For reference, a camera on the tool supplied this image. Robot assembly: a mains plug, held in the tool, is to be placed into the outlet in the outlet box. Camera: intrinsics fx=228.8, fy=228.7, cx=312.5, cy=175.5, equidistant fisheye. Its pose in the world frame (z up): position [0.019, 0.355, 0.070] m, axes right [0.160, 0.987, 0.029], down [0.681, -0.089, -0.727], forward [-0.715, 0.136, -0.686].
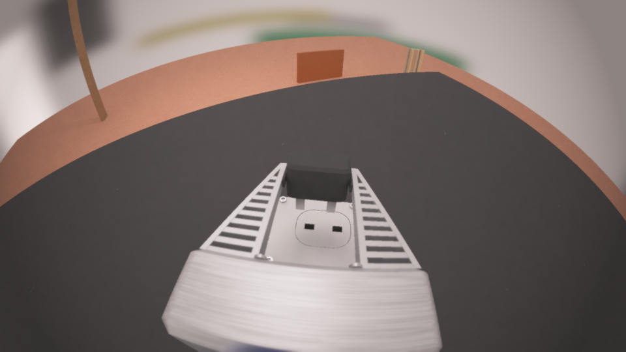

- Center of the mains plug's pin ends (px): [315, 209]
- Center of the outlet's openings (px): [323, 227]
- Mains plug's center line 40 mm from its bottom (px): [319, 162]
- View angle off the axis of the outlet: 33.9°
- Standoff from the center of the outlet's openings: 19.7 mm
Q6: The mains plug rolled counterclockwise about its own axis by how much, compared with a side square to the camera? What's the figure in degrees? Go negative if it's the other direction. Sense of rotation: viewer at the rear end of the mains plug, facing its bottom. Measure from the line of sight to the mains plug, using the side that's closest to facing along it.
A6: -0.5
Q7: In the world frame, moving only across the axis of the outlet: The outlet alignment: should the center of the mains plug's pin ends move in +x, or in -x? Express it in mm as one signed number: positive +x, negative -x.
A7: 3.8
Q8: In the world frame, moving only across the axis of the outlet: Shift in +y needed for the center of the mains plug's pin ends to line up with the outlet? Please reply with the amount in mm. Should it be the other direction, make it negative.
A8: 6.5
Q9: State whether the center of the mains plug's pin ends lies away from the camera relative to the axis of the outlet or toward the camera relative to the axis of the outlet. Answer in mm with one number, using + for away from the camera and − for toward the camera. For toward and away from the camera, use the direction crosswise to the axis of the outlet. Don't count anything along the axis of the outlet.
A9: 2.0
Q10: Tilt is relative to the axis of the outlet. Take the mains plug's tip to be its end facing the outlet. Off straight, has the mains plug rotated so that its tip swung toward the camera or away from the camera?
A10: Toward the camera
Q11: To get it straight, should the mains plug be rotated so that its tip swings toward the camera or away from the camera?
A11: Away from the camera
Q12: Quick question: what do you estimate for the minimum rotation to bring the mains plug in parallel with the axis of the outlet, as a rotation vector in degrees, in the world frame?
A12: [3, 8, 0]
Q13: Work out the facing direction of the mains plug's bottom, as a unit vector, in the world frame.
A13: [0.14, -0.05, -0.99]
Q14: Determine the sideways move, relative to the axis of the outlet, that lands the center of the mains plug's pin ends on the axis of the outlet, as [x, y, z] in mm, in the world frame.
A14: [3.8, 6.5, 0.0]
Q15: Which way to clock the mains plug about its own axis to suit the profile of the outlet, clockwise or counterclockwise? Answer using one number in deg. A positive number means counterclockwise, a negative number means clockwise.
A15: -0.7
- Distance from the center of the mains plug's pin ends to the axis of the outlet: 7.5 mm
